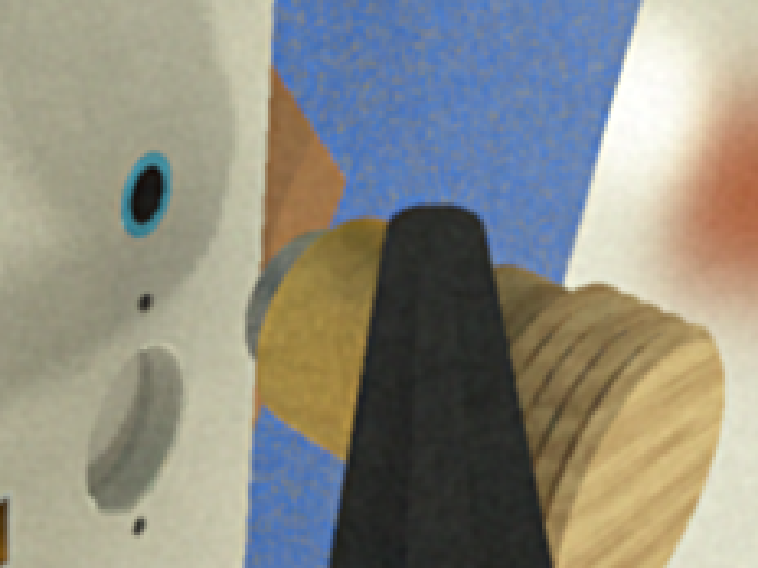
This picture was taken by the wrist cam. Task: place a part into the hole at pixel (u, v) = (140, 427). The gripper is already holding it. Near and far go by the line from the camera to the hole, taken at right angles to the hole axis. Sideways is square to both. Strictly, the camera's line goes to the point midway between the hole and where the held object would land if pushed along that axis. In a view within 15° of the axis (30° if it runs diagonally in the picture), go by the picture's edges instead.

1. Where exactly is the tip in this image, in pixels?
(300, 299)

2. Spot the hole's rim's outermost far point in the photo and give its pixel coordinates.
(178, 433)

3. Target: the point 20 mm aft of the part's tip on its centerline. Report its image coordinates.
(433, 373)

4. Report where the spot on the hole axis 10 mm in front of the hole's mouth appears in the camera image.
(216, 451)

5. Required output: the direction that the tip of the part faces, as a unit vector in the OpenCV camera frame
[-0.75, -0.26, 0.60]

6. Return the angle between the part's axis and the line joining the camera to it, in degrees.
52.3

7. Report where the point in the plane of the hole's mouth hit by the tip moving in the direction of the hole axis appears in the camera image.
(194, 273)

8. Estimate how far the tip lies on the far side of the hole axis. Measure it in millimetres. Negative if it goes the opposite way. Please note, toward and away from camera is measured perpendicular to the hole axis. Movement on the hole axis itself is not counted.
1.0

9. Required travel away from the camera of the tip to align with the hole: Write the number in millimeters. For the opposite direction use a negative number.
-1.0

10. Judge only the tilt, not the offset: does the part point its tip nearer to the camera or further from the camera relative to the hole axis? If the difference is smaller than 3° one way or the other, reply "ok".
Further

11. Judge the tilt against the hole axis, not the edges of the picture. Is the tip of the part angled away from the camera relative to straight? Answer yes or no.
yes

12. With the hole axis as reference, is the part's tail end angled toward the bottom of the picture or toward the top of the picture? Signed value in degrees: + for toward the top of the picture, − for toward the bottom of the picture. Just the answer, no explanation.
-12.5

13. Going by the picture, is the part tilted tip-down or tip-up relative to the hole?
tip-up
